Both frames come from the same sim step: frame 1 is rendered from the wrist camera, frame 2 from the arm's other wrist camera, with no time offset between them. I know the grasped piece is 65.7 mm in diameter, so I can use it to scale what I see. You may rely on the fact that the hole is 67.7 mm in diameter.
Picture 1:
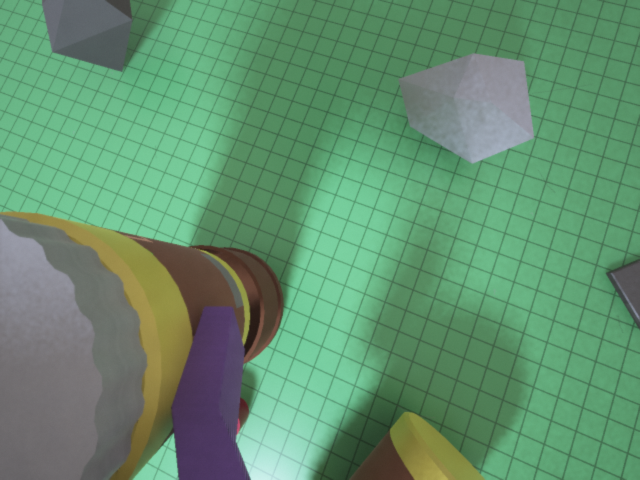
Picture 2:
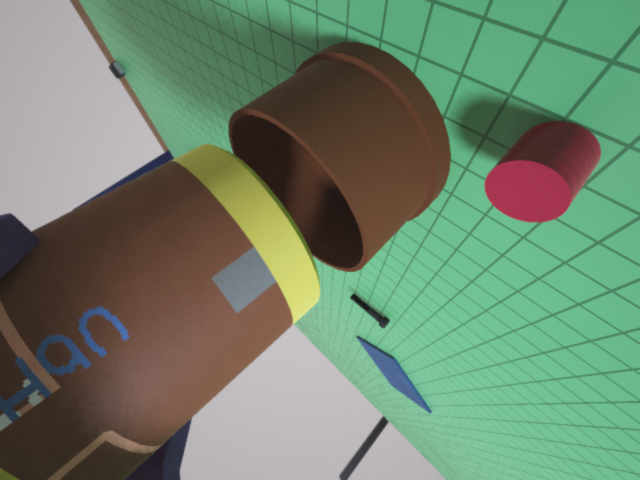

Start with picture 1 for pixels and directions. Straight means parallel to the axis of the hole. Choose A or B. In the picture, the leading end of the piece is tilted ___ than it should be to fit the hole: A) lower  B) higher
B

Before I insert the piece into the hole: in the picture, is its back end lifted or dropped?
Dropped

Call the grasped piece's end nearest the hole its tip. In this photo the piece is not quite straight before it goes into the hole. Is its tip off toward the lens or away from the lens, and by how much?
Away from the lens, 5.3°
